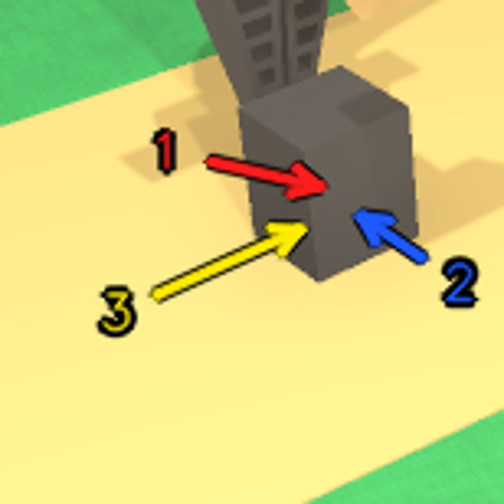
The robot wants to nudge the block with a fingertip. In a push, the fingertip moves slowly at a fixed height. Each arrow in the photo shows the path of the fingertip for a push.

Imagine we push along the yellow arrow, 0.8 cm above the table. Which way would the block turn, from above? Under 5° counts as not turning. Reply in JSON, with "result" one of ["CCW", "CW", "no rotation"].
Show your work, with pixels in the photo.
The push goes from (156, 294) to (300, 229).
In the photo, it goes mostly right.
The center of mass is at (329, 172). Projected to the push's height, it's at (334, 215).
The push's line passes through the center of mass.
Pushing right, through the center of mass, slides it with almost no turn.
Answer: {"result": "no rotation"}
